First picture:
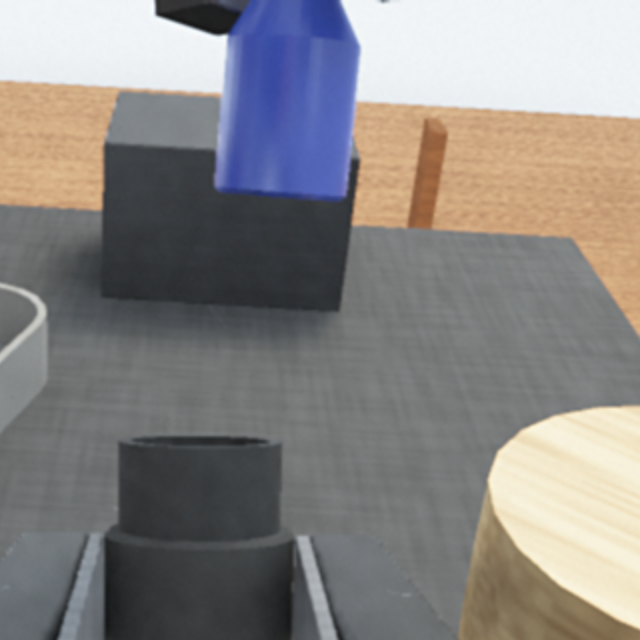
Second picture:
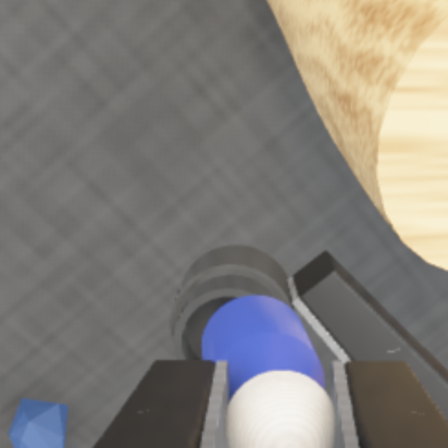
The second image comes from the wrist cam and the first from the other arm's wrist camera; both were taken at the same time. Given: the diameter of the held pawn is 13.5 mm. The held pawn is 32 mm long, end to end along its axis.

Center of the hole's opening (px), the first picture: [200, 440]
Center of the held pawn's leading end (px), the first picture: [279, 196]
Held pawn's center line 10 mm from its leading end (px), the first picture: [289, 92]
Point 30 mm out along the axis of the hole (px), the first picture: [203, 139]
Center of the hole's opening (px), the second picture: [229, 343]
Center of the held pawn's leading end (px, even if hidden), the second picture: [253, 344]
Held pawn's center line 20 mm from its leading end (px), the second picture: [273, 405]
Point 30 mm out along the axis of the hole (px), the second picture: [218, 409]
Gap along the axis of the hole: 24.9 mm
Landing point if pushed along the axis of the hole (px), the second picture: [257, 297]
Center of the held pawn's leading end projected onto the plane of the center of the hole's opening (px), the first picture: [273, 439]

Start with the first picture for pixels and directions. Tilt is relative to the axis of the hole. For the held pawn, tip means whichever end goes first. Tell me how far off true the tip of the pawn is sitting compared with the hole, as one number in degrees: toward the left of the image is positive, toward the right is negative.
4°

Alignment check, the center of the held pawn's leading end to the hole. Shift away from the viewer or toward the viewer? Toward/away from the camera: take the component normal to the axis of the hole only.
Toward

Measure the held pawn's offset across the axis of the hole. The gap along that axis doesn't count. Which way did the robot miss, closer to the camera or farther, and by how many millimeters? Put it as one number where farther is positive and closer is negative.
+3.2 mm

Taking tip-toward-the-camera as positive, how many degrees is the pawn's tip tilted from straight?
-8 degrees

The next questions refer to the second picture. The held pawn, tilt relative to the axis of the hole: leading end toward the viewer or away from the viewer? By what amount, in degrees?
3 degrees toward
